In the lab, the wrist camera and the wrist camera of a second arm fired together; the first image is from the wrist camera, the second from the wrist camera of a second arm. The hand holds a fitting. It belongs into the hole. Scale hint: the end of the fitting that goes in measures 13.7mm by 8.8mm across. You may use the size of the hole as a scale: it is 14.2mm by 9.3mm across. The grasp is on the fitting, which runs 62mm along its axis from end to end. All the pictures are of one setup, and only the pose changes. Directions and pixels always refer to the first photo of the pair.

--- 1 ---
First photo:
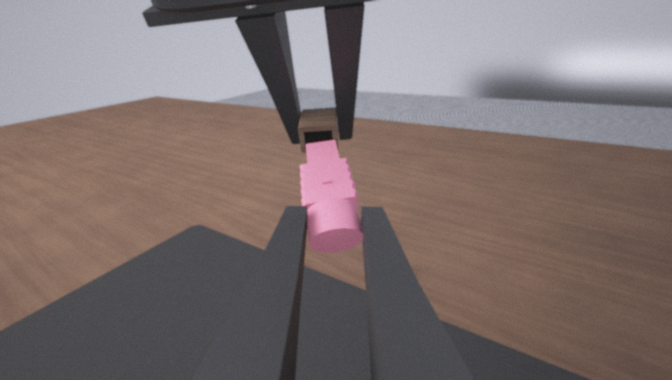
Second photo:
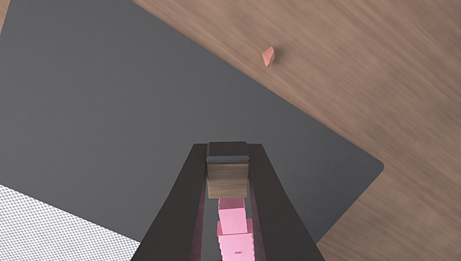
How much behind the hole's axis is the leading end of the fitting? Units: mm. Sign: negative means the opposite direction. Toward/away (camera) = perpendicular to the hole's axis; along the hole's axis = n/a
-0.2
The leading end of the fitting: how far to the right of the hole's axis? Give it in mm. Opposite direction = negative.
1.8
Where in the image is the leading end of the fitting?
[321, 149]
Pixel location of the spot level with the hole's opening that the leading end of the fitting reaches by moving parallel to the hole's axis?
[322, 139]
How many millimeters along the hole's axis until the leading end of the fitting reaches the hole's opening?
10.8 mm

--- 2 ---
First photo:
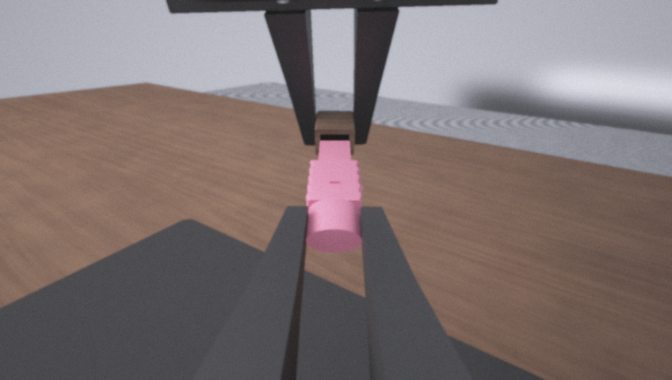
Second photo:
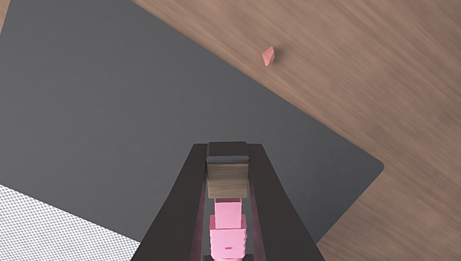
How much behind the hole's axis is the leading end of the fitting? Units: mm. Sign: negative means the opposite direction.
0.0
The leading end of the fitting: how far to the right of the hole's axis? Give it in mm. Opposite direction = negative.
0.0
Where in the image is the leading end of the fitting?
[334, 148]
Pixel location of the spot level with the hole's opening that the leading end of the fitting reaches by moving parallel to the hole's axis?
[334, 142]
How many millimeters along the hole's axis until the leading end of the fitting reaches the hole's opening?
6.1 mm

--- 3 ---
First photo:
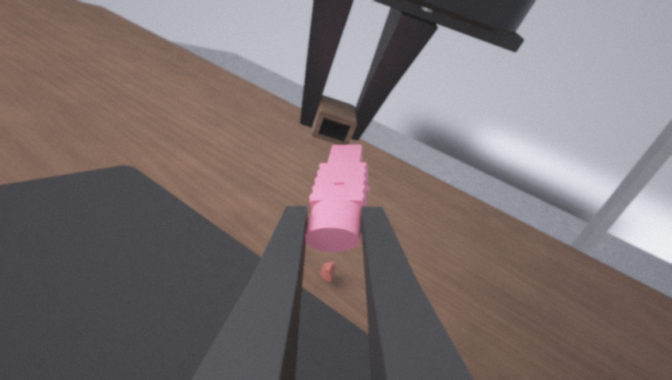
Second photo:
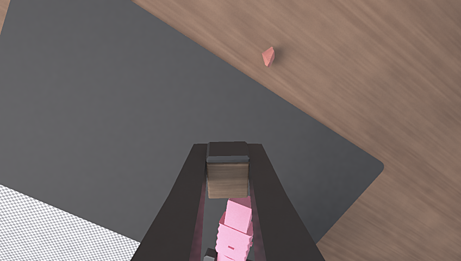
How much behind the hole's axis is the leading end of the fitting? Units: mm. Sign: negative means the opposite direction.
6.4
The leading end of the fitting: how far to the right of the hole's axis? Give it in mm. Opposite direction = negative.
6.2
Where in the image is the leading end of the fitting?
[347, 153]
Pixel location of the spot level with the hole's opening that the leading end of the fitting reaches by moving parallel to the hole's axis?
[346, 141]
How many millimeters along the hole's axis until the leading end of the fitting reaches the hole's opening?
12.2 mm

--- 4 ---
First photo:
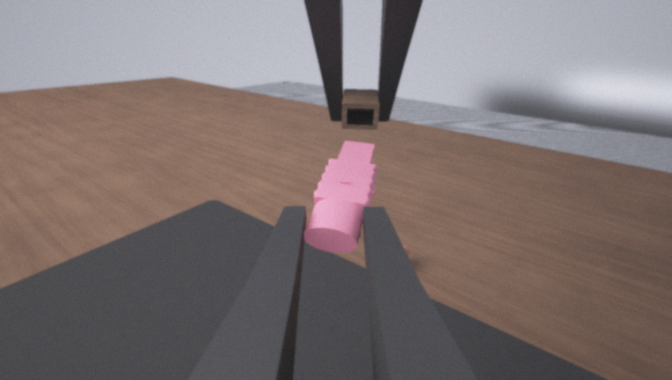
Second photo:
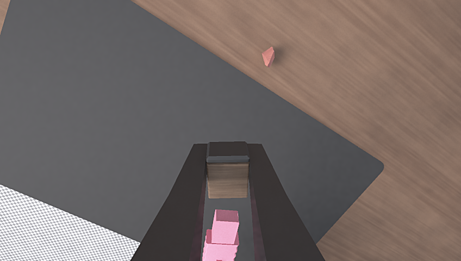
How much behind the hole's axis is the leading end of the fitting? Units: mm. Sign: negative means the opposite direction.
5.3
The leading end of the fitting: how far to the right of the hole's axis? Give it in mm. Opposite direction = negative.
-0.6
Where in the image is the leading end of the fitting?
[359, 150]
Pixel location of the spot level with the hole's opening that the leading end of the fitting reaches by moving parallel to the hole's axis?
[359, 126]
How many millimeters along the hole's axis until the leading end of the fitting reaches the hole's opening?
26.9 mm
